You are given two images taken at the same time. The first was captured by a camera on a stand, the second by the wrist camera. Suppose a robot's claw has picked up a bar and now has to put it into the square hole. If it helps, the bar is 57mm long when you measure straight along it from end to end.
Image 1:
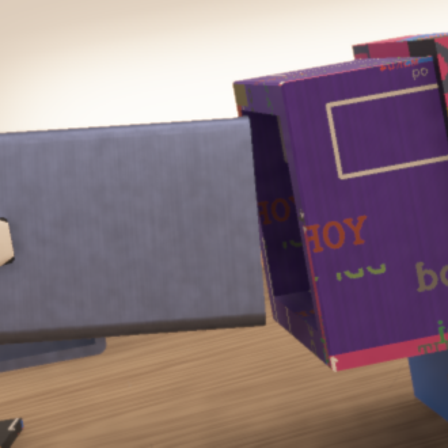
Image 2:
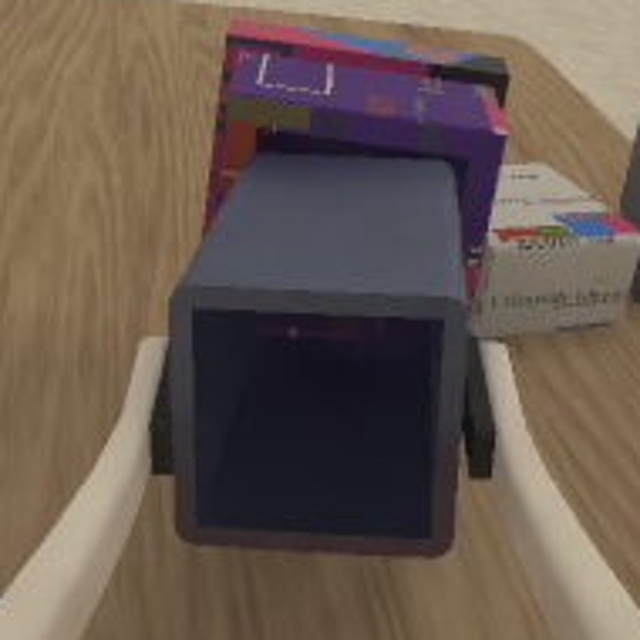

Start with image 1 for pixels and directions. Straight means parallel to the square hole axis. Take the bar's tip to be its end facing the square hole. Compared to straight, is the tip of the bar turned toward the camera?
Yes
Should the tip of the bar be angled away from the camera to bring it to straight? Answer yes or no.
yes
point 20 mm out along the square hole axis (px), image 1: (149, 236)
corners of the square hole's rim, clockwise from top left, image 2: (256, 128), (470, 158), (432, 346), (231, 319)
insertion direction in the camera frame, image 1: [0.98, -0.16, 0.11]
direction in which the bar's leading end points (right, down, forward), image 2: [0.07, -0.26, 0.96]
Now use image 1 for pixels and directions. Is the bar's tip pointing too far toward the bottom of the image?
Yes
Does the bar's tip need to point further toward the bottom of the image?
No
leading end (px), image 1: (246, 220)
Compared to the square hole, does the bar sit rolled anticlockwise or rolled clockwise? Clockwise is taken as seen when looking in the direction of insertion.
anticlockwise
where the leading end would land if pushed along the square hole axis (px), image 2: (347, 244)
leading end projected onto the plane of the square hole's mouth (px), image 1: (277, 215)
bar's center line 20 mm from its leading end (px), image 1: (117, 229)
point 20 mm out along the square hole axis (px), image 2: (346, 301)
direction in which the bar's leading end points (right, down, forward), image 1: [1.00, -0.06, 0.03]
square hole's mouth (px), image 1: (276, 212)
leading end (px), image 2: (347, 257)
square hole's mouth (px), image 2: (347, 241)
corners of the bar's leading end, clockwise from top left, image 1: (229, 130), (249, 114), (266, 327), (245, 316)
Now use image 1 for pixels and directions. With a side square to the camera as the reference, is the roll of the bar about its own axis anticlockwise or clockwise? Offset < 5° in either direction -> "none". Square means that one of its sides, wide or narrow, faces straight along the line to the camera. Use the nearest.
none
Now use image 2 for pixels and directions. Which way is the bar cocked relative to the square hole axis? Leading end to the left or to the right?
right
